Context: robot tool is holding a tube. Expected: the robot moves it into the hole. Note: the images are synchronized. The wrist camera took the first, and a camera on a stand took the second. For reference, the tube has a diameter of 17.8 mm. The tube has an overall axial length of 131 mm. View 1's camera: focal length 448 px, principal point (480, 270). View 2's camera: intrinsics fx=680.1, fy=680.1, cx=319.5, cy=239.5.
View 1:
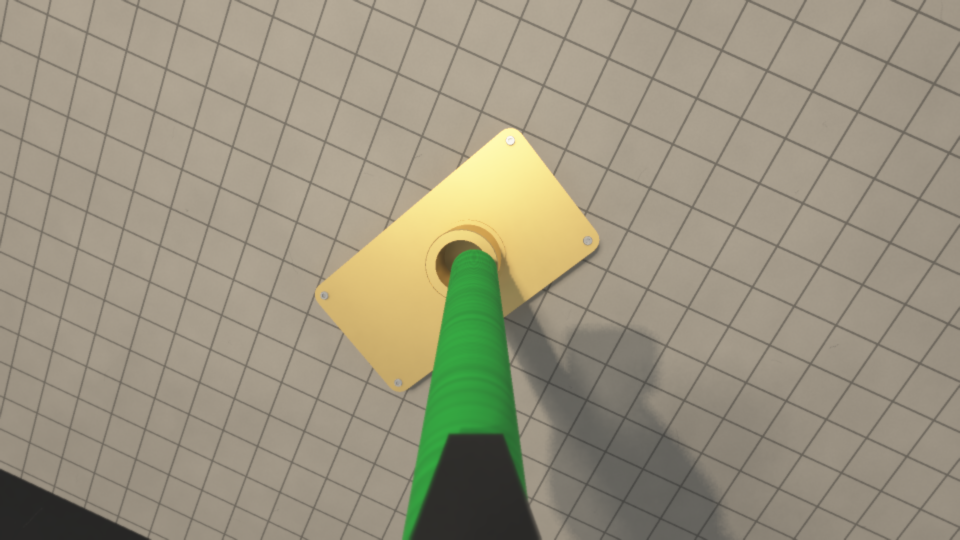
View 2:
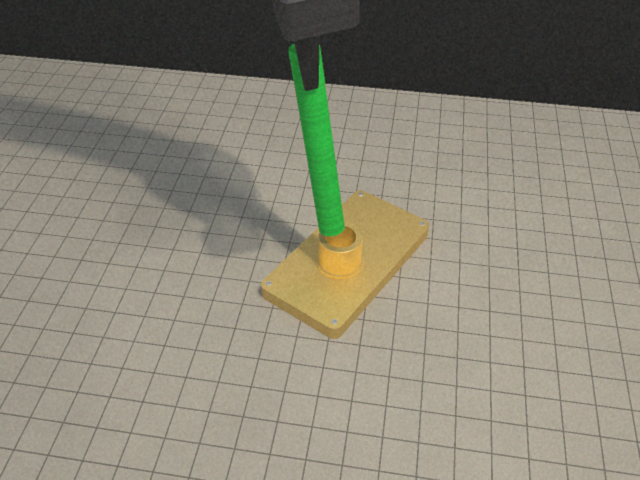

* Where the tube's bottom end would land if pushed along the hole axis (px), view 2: (331, 237)
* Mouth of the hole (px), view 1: (461, 266)
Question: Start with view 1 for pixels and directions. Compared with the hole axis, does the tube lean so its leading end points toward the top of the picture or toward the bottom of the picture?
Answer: Up
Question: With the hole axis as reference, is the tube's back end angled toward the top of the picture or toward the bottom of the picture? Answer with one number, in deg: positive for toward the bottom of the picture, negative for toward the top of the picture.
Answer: 8
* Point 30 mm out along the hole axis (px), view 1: (449, 281)
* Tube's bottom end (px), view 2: (331, 228)
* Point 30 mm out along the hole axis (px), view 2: (341, 204)
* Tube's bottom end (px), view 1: (474, 271)
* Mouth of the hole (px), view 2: (340, 236)
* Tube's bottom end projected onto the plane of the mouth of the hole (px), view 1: (476, 267)
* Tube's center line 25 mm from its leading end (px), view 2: (327, 198)
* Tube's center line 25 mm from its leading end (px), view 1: (473, 294)
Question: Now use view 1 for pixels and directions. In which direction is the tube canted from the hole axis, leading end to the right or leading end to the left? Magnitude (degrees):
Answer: 6 deg left
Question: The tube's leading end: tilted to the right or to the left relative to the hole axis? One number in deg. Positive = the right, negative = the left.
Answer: -6
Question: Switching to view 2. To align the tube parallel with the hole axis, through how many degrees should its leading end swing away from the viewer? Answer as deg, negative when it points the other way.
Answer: 6
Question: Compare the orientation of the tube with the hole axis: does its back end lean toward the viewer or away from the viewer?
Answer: Away
